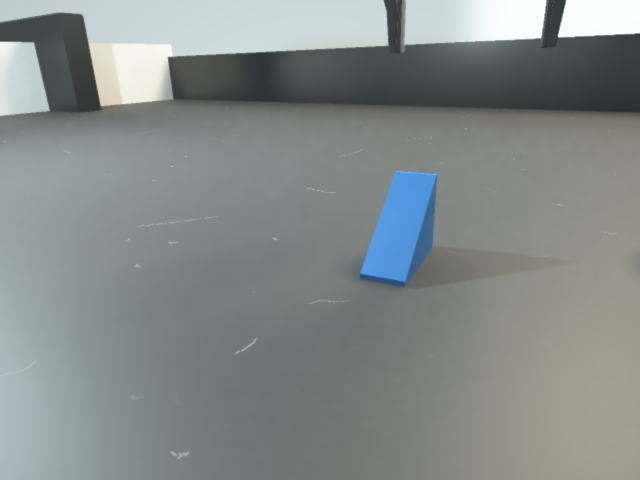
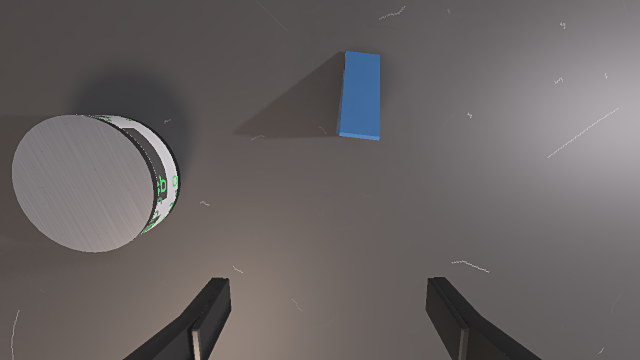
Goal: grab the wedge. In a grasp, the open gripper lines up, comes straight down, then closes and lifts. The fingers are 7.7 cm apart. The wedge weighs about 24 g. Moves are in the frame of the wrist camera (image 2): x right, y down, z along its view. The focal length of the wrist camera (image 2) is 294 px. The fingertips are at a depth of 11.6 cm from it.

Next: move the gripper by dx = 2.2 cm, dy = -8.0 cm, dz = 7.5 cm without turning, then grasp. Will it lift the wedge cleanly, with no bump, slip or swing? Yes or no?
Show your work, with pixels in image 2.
Open fingertips: [299, 126] and [418, 125]
Their height above the table: 1.3 cm
Way in: clear.
The fingers overlap it by 2.9 cm from their tips.
Width at the pads: 2.3 cm
Once gripped, the pads press on it head-on.
Weight: about 24 g
Center of mass: [358, 105], 1.5 cm horizontally from the middle of where it's gripped
The pads can hold that.
Answer: Yes
